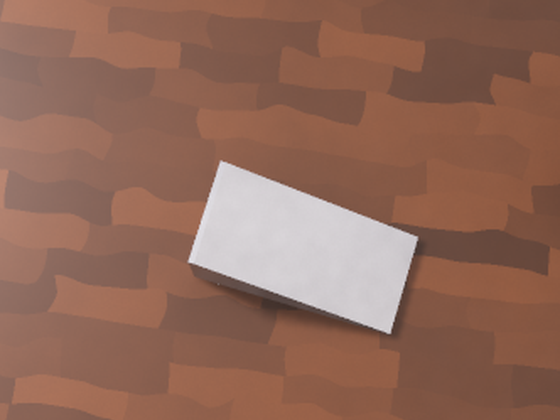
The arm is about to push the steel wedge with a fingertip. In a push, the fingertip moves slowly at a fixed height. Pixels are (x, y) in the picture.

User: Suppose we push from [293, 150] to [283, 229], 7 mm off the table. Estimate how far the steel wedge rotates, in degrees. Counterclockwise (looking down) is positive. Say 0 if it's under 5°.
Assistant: 0
